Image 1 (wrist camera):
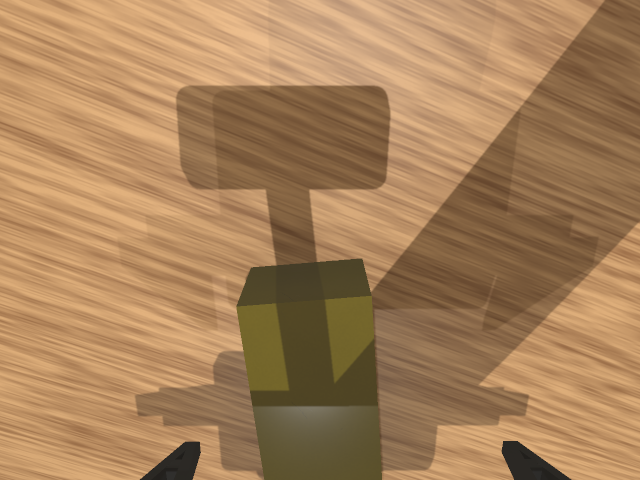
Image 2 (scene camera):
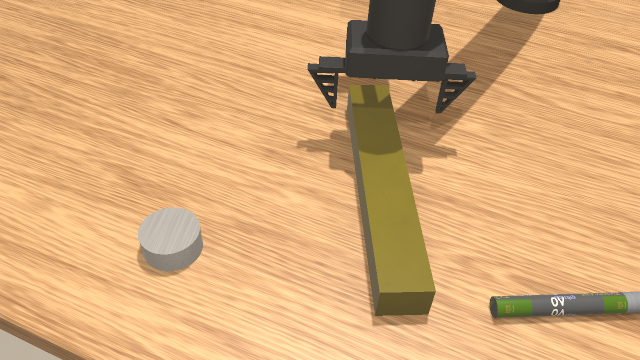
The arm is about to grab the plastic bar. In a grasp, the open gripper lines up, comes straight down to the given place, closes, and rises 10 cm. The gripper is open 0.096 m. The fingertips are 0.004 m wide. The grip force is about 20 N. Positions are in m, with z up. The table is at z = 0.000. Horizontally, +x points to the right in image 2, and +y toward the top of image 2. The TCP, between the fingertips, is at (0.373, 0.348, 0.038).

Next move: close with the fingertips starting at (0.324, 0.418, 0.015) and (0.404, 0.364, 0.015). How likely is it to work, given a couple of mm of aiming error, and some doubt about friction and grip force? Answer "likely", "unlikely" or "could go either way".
unlikely
